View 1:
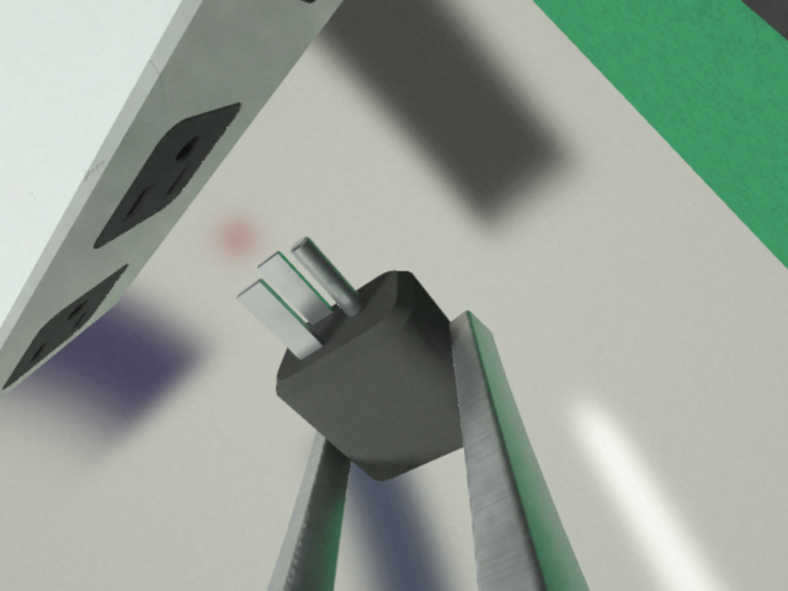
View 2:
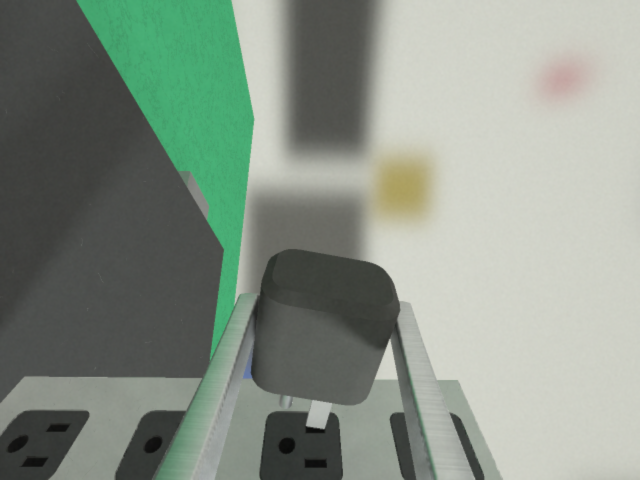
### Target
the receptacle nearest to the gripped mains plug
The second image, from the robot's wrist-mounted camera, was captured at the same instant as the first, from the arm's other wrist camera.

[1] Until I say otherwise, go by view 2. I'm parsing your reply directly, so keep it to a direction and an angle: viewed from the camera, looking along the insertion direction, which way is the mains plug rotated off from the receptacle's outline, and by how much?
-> clockwise 4°

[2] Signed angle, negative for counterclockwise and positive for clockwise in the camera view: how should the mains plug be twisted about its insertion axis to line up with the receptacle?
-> -4°

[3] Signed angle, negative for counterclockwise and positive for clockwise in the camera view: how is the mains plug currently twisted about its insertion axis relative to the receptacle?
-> 4°

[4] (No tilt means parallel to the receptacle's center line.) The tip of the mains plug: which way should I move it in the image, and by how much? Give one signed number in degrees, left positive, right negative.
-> -9°

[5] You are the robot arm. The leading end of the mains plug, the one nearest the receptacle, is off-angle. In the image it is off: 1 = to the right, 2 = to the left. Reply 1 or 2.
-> 2
